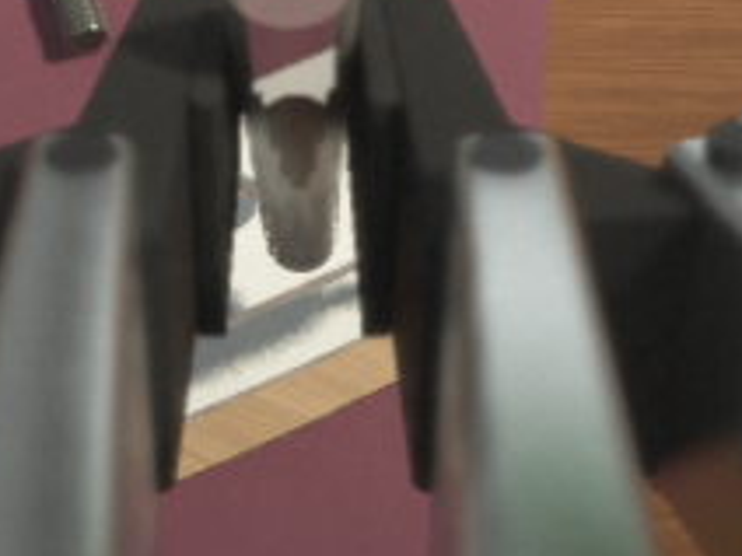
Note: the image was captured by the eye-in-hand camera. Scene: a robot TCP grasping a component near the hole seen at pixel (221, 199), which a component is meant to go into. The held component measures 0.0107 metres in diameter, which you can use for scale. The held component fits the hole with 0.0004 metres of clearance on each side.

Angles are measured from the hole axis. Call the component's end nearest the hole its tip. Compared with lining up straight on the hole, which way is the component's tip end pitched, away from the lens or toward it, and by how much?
Away from the lens, 11°

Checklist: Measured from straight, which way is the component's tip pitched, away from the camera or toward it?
The tip is pitched 11° away from the camera.

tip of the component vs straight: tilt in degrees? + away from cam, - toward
+11°

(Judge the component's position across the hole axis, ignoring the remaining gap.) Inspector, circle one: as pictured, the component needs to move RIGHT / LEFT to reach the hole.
Left

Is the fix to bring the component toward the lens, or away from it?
Away from the lens, 15.6 mm.

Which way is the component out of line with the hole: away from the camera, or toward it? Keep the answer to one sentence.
It is out of line toward the camera.

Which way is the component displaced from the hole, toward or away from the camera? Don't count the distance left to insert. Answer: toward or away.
toward

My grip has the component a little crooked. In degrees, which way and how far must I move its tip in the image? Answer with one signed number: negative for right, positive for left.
2°
